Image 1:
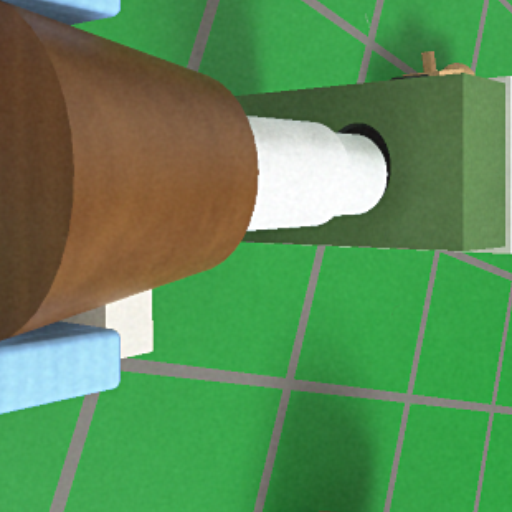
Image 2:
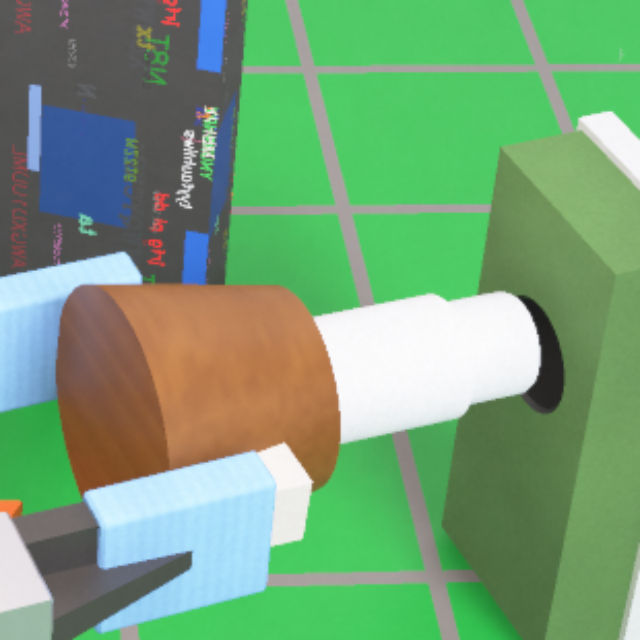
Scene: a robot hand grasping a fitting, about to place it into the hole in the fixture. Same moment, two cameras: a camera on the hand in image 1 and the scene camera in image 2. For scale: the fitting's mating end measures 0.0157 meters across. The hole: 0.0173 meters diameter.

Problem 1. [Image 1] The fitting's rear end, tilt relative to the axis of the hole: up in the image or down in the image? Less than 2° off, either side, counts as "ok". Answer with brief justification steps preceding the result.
Tip at x=356, y=174
50 mm back along its center line: x=106, y=172
If it were straight, that would be at x=95, y=164
The difference has a component of 7.2 px down in the image
At about 7.25 px/mm, that's 7.2 / 7.25 = 1.0 mm
Its rear end leans asin(1.0 / 50) = 1° that way, so its tip points up in the image
So: ok

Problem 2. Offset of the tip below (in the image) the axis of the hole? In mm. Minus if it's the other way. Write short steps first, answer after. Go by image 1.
Tip at x=356, y=174, hole at x=356, y=167
Gap along the axis ≈ 5.1 mm
Pushed straight in, it lands at x=375, y=175
Its miss has a component of 6.6 px down in the image
Scale that way ≈ 4.86 px/mm
Offset = 6.6 / 4.86 = 1.4 mm
So: 1.4

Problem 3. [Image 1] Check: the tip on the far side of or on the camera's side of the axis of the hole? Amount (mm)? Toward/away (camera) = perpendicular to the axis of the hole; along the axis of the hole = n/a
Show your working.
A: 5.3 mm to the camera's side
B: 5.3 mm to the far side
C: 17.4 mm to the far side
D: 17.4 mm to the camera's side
Image 1: tip at x=356, y=174, hole at x=356, y=167
Image 2: tip at x=512, y=341, hole at x=532, y=354
Let g be the gap along the axis, d the offset away from image 1's camera, and s the offset downward in image 1
s ≈ 1.4 mm
In image 1 it looks -0.1 mm out along the axis: 0.7 g + 0.71 d = -0.1
In image 2 it looks -2.6 mm across the axis (down is positive): 0.68 d + 0.73 s = -2.6
Solving: g = 5.3 mm, d = -5.3 mm
So: A

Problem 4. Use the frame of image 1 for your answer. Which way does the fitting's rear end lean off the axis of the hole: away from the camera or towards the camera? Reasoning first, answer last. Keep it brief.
If it were straight, the fitting would be seen about 44° from end-on
It's seen about 41° from end-on
Its rear end leans 44 - 41 = 3° towards the camera, so its tip points away from the camera
So: Towards
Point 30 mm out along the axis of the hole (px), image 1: x=229, y=161
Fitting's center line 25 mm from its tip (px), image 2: x=367, y=371
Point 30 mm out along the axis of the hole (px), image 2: x=357, y=396
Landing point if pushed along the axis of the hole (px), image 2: x=542, y=334

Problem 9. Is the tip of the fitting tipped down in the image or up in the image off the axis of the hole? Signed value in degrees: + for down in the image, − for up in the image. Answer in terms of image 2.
1
